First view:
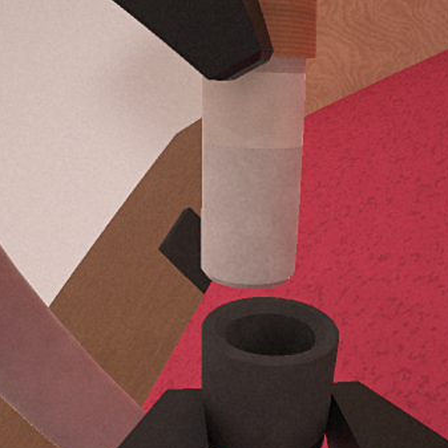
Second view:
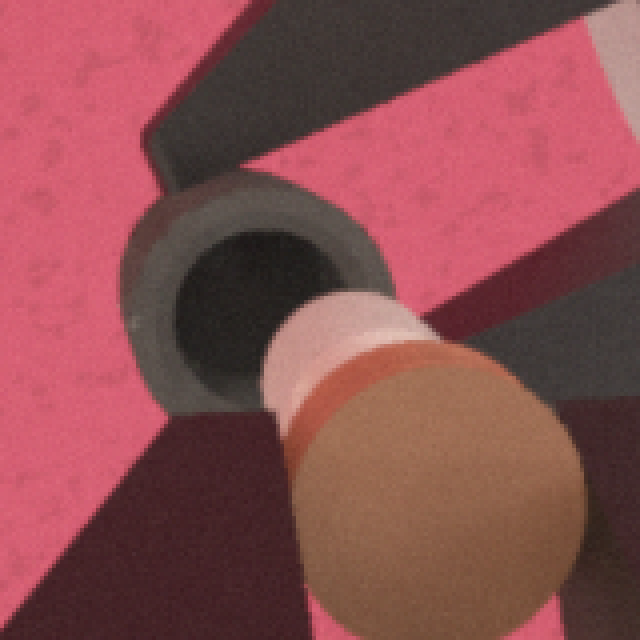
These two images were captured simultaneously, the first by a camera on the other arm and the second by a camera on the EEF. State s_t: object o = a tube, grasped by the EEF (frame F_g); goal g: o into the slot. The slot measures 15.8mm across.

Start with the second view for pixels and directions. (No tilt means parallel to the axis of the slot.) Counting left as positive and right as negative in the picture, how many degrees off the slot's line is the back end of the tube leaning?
3°
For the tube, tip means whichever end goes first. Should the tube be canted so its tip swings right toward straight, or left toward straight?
Left
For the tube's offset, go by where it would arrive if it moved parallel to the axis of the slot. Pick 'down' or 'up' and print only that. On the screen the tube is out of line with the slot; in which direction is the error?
down
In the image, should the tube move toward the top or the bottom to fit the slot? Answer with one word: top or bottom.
top
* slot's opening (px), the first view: (270, 326)
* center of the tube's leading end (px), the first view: (247, 272)
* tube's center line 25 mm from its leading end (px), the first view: (253, 108)
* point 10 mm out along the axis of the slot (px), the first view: (273, 272)
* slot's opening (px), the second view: (265, 322)
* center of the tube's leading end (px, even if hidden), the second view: (351, 378)
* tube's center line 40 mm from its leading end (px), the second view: (435, 507)
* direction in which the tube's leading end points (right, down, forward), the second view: [0.01, -0.11, 0.99]
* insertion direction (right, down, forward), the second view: [-0.05, -0.11, 0.99]
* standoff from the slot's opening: 11.6 mm
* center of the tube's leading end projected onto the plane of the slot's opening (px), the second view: (327, 353)
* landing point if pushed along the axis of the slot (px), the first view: (245, 338)
